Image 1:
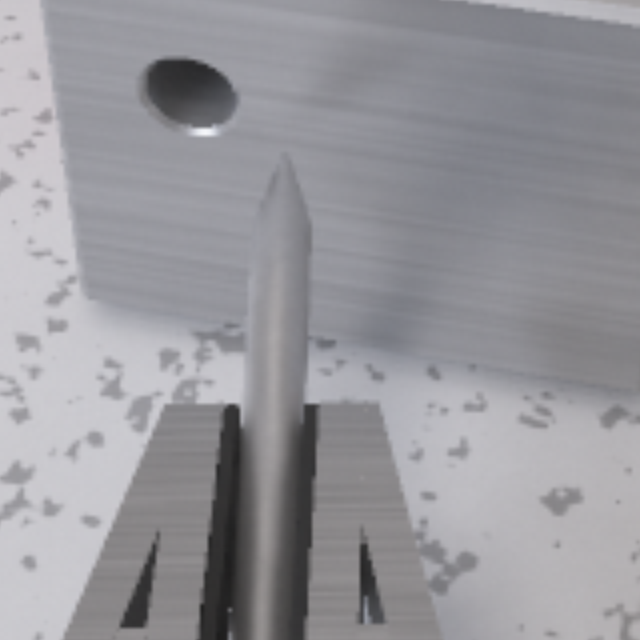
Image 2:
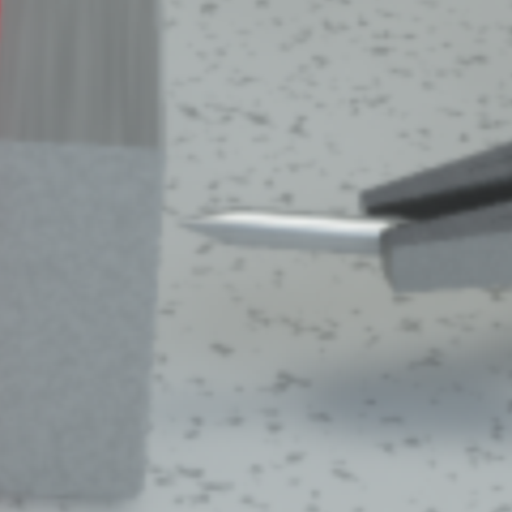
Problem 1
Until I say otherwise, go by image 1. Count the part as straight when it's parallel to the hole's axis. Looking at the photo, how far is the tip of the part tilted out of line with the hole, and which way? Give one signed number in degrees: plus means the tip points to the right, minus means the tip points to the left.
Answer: -13°
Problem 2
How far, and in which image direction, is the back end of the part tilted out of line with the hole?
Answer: 13° to the right
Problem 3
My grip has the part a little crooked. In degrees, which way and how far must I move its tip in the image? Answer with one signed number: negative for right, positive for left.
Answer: -13°
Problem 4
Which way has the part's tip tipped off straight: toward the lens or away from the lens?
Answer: Toward the lens, by 3°.
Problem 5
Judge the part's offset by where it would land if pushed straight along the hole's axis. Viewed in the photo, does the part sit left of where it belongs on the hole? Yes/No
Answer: No
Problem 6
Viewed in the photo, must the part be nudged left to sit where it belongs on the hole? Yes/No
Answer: Yes
